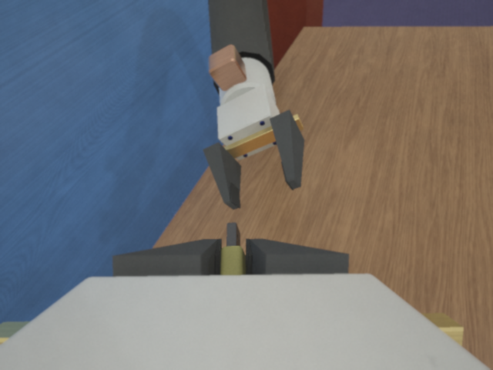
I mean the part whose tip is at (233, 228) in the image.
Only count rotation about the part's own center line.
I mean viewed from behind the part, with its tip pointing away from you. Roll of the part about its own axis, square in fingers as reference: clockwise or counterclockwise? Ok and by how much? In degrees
11° counterclockwise

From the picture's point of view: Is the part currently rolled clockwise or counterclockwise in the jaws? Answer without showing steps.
counterclockwise
